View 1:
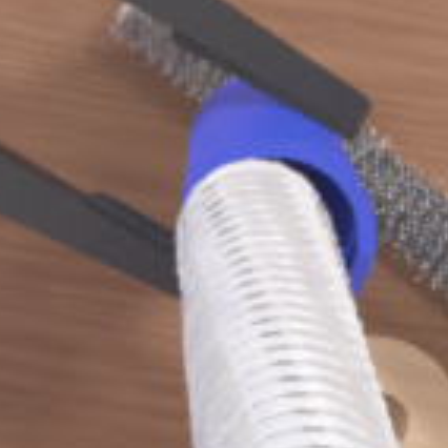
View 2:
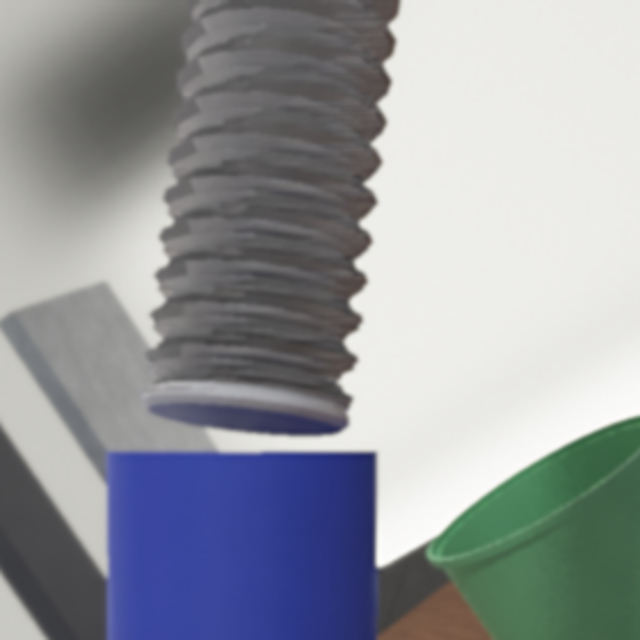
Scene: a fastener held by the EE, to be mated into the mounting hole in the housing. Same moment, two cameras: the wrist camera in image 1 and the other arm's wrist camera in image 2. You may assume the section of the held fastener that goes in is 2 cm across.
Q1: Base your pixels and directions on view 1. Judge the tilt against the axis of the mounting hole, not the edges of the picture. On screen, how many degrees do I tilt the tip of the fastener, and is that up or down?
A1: 9°, down
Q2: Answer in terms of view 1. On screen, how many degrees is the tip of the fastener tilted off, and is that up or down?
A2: 9°, up
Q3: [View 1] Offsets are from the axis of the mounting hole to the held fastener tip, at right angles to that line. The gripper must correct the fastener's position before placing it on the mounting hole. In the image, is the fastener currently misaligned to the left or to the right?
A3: To the left
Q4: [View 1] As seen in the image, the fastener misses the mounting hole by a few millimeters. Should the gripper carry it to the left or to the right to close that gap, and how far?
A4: To the right, 3.3 mm
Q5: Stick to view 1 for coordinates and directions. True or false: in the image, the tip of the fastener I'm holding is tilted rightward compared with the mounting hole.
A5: False
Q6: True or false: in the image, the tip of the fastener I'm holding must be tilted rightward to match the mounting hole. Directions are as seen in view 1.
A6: True
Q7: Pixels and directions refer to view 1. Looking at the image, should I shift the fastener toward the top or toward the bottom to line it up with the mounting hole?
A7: Shift it toward the bottom of the image.
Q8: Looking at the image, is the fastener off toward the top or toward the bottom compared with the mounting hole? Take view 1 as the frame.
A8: It's off toward the top of the image.
